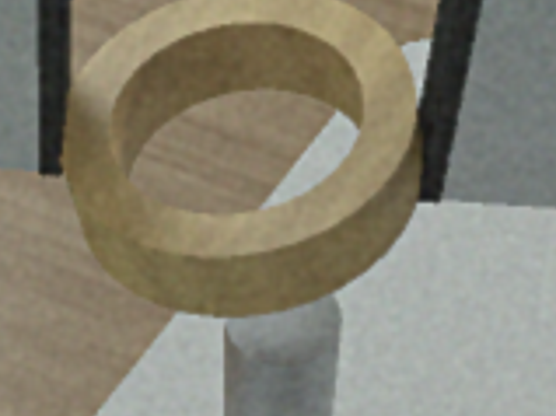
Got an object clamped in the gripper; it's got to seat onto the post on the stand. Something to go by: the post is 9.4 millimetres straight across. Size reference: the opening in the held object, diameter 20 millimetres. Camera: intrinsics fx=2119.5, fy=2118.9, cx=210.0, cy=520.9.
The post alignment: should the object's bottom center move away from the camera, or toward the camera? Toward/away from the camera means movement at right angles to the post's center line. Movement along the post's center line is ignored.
toward

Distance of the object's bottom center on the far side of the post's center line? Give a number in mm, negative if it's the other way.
10.4

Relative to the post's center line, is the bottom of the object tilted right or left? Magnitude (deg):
right, 9°

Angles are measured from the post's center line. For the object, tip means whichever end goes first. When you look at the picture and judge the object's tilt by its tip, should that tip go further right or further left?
The tip should go further left.

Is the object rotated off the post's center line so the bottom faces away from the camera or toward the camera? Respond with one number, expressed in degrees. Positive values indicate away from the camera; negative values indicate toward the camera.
-1
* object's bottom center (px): (248, 181)
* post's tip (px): (283, 317)
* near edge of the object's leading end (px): (241, 319)
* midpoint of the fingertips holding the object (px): (241, 152)
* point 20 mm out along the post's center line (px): (292, 152)
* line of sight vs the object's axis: 42°
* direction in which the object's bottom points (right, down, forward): [0.15, 0.53, 0.83]
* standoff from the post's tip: 4.1 mm
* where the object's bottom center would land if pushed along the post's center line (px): (248, 213)
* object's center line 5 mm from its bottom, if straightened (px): (250, 140)
